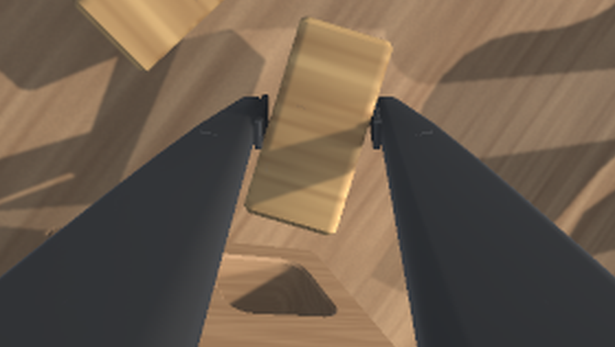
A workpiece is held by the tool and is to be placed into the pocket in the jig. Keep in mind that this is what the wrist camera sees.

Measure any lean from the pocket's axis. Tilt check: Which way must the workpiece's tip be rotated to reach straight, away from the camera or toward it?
The tip must be rotated 4° away from the camera.

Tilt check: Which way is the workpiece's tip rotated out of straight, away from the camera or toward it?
The tip is rotated 4° toward the camera.
